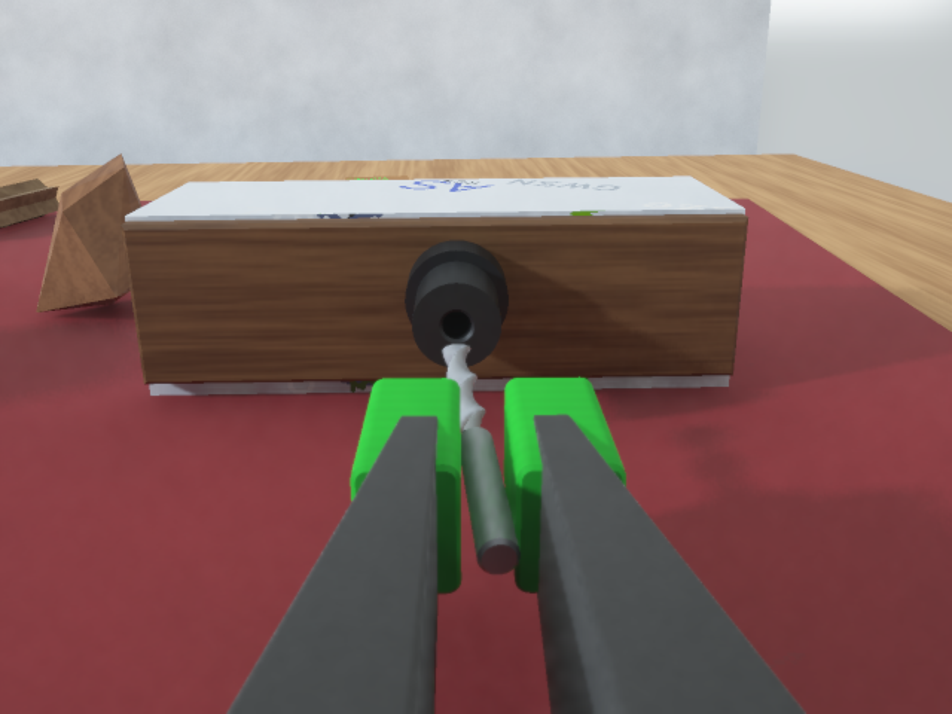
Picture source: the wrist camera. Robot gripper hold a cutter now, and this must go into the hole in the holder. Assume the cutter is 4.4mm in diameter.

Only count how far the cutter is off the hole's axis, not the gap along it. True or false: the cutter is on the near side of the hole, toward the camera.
False

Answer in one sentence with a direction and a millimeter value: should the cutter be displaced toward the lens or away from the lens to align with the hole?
It should be displaced 1 mm toward the lens.

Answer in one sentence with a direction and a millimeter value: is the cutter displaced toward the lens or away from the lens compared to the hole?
It is displaced 1 mm away from the lens.

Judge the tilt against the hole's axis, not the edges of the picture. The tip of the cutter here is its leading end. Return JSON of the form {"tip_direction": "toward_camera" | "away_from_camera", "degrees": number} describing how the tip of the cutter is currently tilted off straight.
{"tip_direction": "toward_camera", "degrees": 3}

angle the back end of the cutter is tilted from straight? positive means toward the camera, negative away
-3°

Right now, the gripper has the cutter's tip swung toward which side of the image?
Left
